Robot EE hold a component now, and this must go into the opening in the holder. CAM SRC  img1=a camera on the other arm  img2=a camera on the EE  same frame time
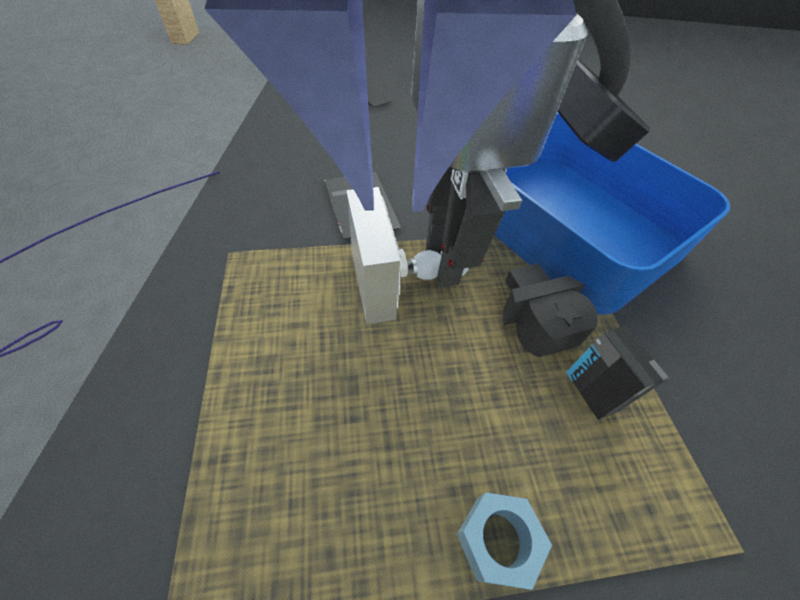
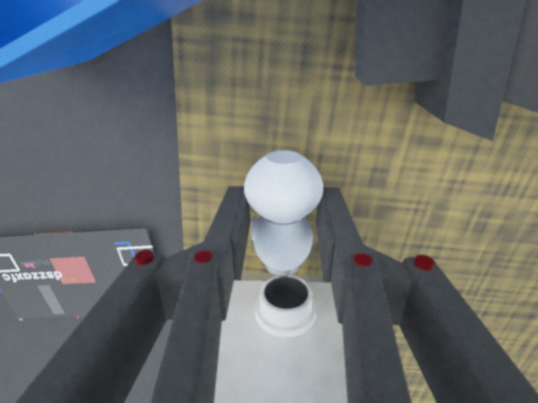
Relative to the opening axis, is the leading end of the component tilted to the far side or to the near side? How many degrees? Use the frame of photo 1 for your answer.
0°

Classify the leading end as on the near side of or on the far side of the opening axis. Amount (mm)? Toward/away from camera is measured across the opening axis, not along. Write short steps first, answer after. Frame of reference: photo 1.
Photo 1: leading end at (407,268), opening at (404,262)
Photo 2: leading end at (282,271), opening at (286,292)
Let g be the gap along the axis, d the offset away from photo 1's camera, and s the offset downward in photo 1
s ≈ 4.5 mm
In photo 1 it looks 1.4 mm out along the axis: 0.98 g - 0.19 d = 1.4
In photo 2 it looks 8.3 mm out along the axis: 0.71 g + 0.53 d + 0.46 s = 8.3
Solving: g = 2.9 mm, d = 7.8 mm
So: 7.8 mm to the far side

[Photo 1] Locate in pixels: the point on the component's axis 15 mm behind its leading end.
(425,265)

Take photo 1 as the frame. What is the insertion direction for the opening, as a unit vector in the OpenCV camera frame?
[-0.97, 0.15, -0.17]

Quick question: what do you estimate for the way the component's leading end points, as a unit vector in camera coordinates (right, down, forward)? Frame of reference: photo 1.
[-0.97, 0.15, -0.17]

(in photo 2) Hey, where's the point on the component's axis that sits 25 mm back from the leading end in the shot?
(283,220)

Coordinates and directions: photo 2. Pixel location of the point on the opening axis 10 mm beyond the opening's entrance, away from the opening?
(286,272)

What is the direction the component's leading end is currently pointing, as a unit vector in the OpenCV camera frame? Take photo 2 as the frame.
[0.00, 0.87, 0.49]

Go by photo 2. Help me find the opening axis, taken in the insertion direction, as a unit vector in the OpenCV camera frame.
[0.00, 0.87, 0.49]

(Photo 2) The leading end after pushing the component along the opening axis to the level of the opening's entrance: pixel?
(282,276)

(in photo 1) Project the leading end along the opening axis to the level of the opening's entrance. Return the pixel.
(403,268)

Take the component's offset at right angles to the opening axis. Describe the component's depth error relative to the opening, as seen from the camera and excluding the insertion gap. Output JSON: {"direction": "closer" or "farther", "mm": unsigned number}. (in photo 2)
{"direction": "farther", "mm": 8.9}
